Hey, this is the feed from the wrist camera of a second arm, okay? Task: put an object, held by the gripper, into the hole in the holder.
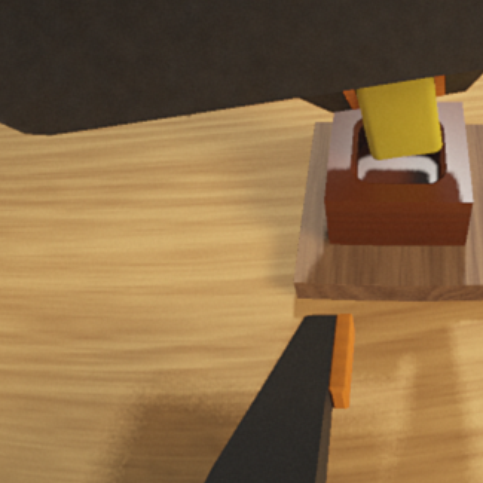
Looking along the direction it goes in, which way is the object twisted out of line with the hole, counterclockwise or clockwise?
It's twisted 5° counterclockwise out of line.
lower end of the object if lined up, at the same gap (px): (398, 138)
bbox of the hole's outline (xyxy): [354, 118, 442, 180]

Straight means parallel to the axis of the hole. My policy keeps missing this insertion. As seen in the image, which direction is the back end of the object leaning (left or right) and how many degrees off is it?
Left, 8 degrees

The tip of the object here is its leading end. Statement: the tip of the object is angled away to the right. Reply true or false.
true

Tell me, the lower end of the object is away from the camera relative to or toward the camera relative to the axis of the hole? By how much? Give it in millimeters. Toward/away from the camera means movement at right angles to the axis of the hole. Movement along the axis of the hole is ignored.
away, 1.3 mm

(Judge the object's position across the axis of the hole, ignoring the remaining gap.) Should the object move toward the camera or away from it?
toward
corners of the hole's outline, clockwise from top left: (359, 118), (438, 119), (442, 180), (354, 179)
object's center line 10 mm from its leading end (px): (398, 100)
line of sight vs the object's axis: 45°
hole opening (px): (398, 147)
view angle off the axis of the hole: 43°

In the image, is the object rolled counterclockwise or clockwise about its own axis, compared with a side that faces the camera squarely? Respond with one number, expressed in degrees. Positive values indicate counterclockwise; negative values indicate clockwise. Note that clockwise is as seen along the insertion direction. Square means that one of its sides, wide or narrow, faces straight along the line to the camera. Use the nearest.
-2
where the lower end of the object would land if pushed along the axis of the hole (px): (404, 143)
